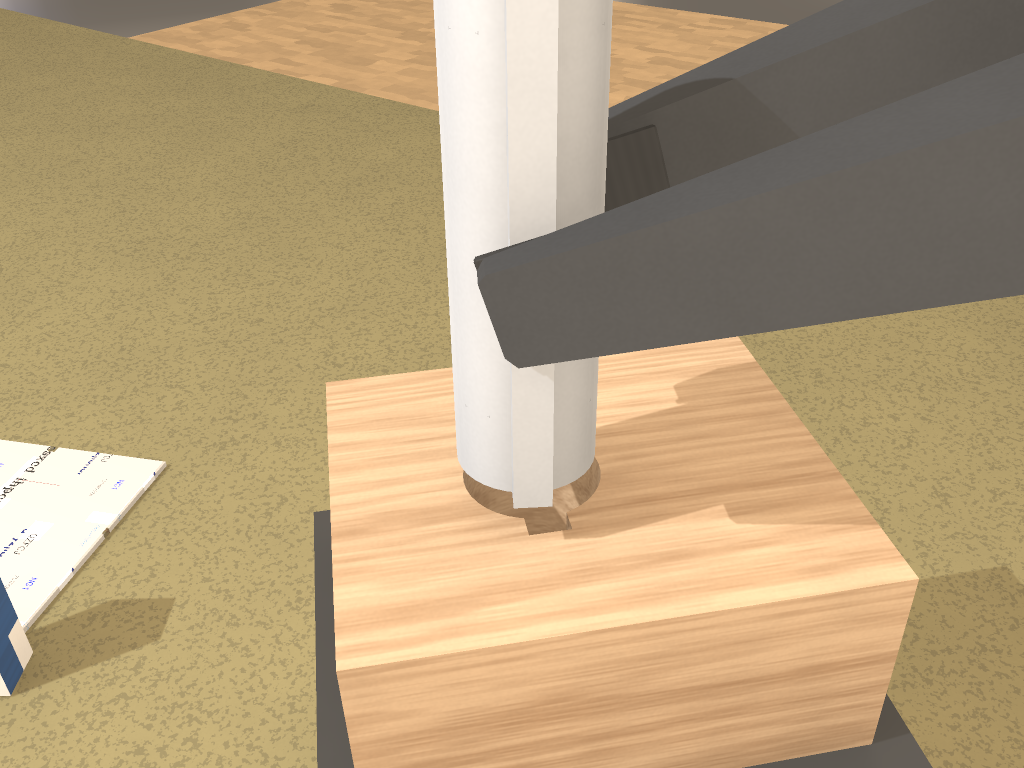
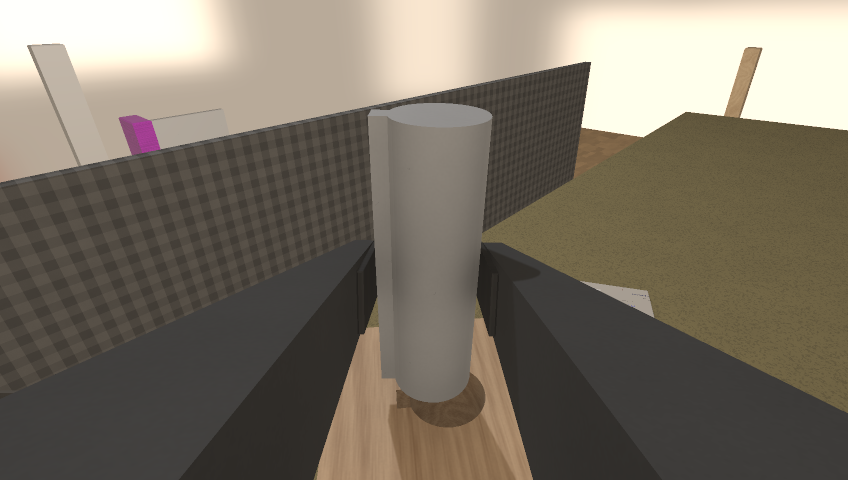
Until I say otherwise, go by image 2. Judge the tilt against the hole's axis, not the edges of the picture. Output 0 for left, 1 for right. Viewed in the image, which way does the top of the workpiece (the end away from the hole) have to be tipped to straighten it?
0
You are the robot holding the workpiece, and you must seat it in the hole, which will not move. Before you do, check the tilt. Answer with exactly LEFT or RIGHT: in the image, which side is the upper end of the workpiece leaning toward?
RIGHT
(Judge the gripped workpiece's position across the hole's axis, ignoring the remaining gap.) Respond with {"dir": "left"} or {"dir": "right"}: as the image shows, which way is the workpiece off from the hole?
{"dir": "left"}
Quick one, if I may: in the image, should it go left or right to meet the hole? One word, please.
right
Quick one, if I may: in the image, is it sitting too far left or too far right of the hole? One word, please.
left
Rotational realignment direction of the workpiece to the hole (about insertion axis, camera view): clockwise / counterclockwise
counterclockwise
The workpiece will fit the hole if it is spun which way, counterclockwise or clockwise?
counterclockwise
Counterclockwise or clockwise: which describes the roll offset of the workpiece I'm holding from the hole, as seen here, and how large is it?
Clockwise, 6.7°.
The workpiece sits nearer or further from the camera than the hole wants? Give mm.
Further, 1.4 mm.
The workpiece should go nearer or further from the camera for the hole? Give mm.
Nearer, 1.4 mm.
